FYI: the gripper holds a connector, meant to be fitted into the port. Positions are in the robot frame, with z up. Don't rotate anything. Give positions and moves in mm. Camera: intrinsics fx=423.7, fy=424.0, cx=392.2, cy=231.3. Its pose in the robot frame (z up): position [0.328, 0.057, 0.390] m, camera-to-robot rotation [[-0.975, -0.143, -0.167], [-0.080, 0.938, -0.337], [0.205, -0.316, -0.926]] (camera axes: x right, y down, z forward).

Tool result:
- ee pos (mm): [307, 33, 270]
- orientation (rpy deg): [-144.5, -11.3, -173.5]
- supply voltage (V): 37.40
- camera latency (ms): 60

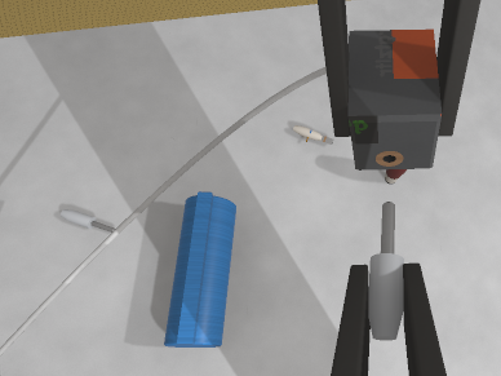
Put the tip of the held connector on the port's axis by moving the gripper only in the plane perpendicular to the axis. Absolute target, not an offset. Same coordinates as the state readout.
[307, 33, 272]
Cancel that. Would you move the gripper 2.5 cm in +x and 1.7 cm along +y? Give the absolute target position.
[332, 50, 270]
